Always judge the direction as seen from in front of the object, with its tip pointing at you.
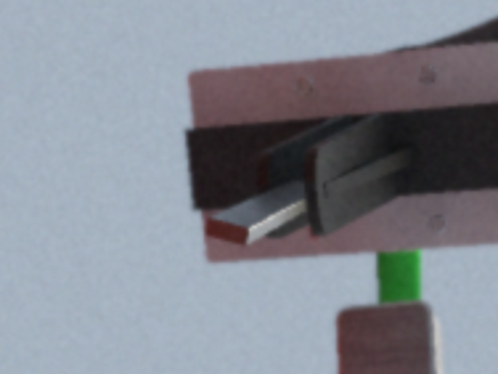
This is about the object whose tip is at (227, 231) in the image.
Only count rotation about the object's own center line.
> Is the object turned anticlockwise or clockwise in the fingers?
Clockwise
